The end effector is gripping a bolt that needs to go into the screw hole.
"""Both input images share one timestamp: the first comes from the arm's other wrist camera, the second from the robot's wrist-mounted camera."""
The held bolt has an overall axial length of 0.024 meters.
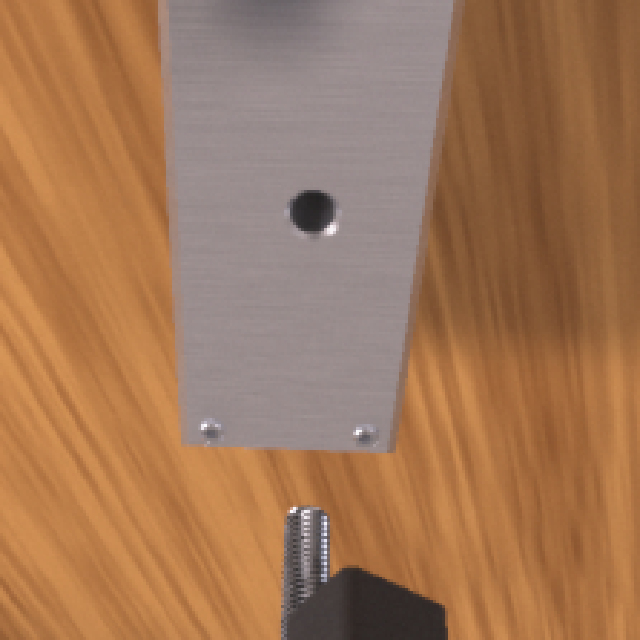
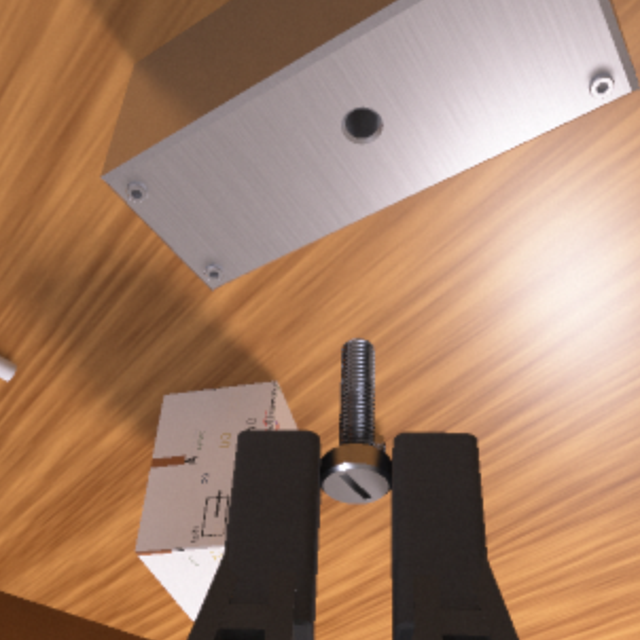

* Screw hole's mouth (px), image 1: (312,215)
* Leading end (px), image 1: (307,519)
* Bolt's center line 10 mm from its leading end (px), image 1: (306,592)
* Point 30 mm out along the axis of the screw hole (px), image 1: (310,363)
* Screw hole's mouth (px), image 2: (362,126)
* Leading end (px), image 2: (358,348)
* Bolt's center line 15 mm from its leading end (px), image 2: (356,430)
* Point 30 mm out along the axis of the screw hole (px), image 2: (360,234)
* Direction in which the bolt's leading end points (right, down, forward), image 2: [0.05, -0.81, 0.58]
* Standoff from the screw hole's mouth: 55.3 mm
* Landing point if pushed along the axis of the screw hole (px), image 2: (362,126)
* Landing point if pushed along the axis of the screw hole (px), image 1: (312,215)
